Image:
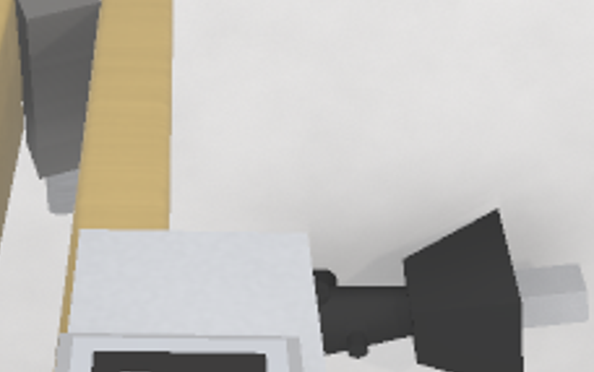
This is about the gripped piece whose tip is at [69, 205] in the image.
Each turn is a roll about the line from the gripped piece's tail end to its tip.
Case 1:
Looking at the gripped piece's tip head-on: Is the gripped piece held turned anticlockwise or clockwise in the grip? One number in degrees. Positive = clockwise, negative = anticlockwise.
21

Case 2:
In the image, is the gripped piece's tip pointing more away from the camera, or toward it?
away

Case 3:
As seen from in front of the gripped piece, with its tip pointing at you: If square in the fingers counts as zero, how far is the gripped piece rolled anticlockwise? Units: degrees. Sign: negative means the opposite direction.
-21

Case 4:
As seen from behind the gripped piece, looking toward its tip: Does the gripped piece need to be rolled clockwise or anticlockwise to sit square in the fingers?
clockwise
